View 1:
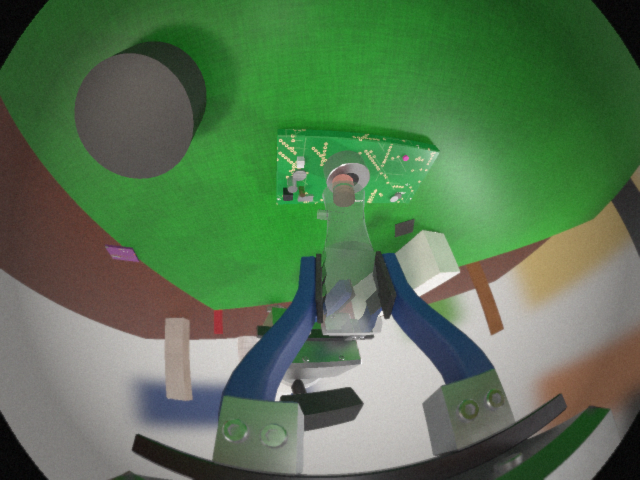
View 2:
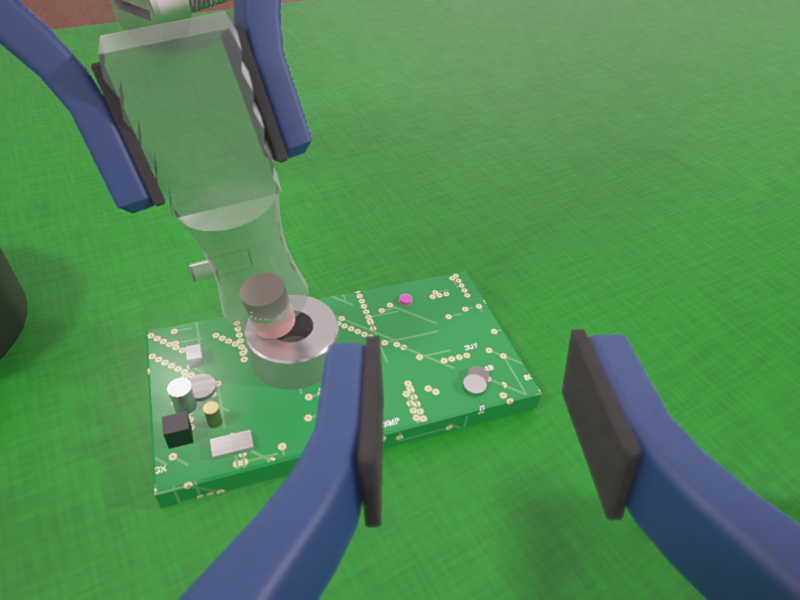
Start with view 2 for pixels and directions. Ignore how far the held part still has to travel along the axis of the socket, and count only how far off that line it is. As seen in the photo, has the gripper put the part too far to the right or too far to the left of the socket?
It has put it too far to the left.

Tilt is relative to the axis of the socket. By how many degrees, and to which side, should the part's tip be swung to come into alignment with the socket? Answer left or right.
9 degrees, left

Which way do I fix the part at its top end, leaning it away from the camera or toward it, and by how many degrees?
Away from the camera, 4°
